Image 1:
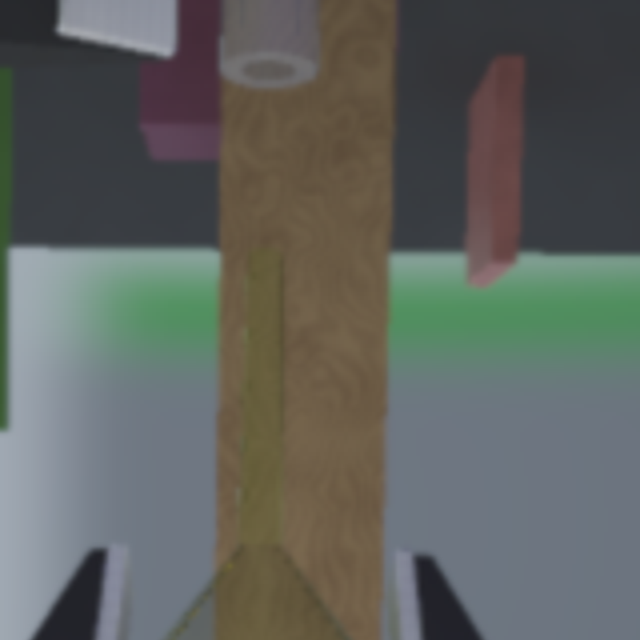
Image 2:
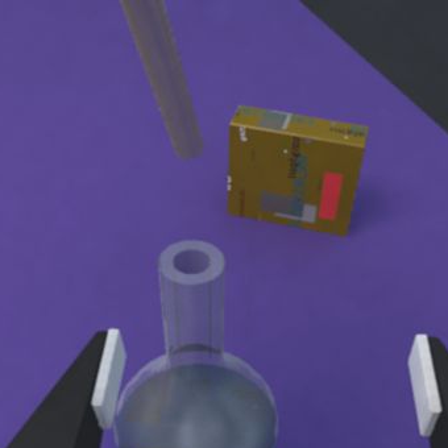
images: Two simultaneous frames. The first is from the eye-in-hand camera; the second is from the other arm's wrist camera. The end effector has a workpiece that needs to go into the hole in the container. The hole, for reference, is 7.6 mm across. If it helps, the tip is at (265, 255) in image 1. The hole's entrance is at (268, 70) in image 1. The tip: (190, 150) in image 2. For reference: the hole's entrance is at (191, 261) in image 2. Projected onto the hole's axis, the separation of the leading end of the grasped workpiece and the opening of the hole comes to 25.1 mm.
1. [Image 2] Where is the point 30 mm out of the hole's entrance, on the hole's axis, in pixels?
(187, 124)

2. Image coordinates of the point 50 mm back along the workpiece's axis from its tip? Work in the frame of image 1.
(259, 613)

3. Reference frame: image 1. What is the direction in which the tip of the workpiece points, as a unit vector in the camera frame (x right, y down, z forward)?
[0.02, -0.98, 0.21]

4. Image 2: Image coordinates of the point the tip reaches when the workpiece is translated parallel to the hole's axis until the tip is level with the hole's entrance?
(193, 261)

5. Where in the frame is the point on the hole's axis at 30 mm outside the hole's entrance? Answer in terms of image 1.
(265, 290)

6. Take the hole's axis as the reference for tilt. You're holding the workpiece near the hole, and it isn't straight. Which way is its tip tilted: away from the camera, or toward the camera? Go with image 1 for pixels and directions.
away

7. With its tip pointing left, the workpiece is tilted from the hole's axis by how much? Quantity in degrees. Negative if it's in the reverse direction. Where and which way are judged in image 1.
0

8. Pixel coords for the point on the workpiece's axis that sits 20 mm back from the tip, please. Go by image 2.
(154, 38)

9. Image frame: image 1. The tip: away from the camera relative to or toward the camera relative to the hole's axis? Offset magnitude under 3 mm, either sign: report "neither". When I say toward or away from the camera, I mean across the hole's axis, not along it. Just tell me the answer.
neither

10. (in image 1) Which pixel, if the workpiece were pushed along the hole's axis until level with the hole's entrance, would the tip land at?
(268, 72)

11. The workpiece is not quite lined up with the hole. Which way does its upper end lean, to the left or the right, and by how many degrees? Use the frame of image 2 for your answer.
To the left, 14°

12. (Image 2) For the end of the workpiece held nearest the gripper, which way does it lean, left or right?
left

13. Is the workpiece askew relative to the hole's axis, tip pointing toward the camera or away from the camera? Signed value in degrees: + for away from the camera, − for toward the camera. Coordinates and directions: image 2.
+4
